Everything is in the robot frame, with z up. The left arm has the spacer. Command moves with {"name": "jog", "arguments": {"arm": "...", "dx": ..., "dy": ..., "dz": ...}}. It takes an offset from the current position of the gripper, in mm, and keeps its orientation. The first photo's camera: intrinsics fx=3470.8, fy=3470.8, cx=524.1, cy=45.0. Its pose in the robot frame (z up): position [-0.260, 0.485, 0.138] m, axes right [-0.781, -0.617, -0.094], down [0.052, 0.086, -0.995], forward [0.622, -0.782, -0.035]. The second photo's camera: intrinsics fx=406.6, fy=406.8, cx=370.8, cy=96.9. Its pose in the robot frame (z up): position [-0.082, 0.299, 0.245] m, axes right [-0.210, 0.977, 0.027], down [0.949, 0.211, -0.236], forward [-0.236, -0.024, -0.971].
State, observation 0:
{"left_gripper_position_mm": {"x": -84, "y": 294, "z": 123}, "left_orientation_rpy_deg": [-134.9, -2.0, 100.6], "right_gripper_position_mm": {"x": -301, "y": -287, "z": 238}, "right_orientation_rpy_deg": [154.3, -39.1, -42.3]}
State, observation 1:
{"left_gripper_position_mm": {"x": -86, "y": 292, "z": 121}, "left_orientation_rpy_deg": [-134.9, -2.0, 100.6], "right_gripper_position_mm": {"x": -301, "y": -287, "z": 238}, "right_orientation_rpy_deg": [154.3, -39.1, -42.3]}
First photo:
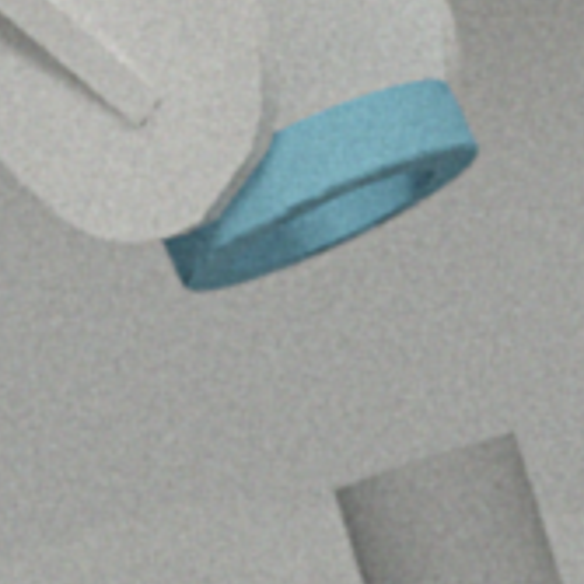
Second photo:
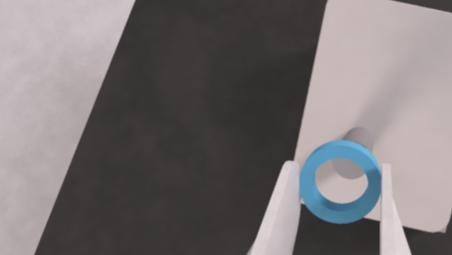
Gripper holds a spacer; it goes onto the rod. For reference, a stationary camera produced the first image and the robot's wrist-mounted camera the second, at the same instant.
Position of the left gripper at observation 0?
{"x": -84, "y": 294, "z": 123}
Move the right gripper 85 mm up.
{"name": "jog", "arguments": {"arm": "right", "dx": 0, "dy": 0, "dz": 85}}
